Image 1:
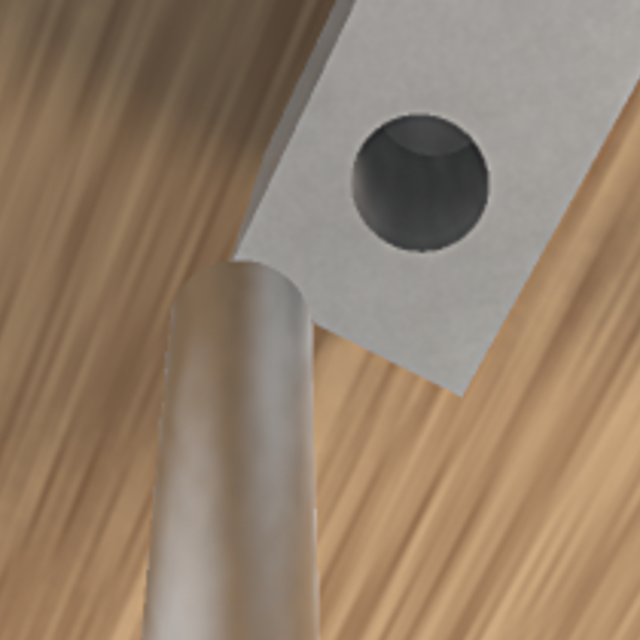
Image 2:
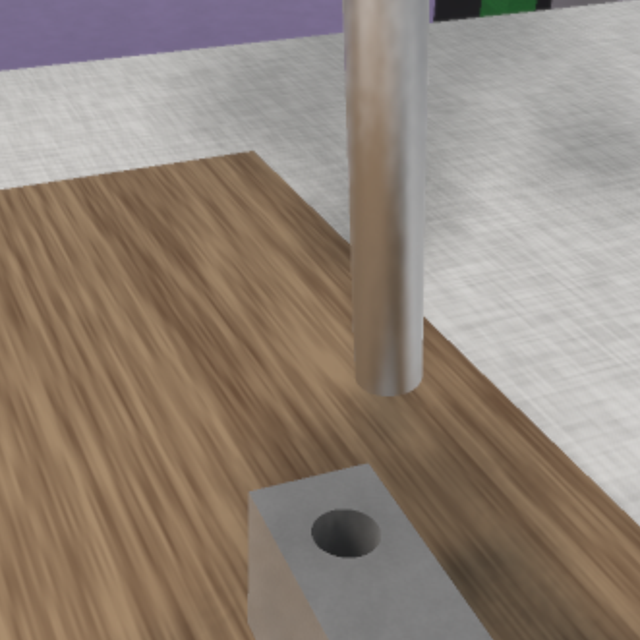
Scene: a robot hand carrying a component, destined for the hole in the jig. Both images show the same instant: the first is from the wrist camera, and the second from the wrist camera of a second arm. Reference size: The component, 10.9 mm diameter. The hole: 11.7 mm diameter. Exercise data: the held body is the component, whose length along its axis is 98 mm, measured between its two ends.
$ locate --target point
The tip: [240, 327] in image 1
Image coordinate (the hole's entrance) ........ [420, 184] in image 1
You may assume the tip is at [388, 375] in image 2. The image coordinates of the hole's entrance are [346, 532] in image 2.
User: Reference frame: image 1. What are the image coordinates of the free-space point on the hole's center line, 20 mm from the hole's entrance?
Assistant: [407, 269]
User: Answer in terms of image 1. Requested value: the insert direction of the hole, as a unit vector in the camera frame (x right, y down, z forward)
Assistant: [0.04, -0.59, 0.81]
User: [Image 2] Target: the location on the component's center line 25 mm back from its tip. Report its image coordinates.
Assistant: [387, 240]
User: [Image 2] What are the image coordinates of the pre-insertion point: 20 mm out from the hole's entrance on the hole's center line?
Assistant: [354, 439]
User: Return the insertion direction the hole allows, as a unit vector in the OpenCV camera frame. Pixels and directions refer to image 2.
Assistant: [-0.02, 0.81, 0.59]
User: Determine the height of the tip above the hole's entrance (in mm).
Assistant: 24
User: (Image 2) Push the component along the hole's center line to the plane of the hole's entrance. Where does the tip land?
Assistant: [376, 487]
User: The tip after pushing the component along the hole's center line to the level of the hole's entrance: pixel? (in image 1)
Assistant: [272, 219]
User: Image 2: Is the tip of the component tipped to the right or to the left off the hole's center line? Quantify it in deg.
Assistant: 5° right
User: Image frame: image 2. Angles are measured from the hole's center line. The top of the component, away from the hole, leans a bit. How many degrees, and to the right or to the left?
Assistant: 5° to the left
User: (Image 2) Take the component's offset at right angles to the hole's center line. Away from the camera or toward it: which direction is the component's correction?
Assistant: Toward the camera.
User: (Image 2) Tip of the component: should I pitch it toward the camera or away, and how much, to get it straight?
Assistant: Toward, 3°
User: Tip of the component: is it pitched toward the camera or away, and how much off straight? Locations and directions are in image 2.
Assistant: Away, 3°
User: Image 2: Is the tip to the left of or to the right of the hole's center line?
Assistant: Right
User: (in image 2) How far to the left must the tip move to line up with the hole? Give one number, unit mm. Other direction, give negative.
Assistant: 4
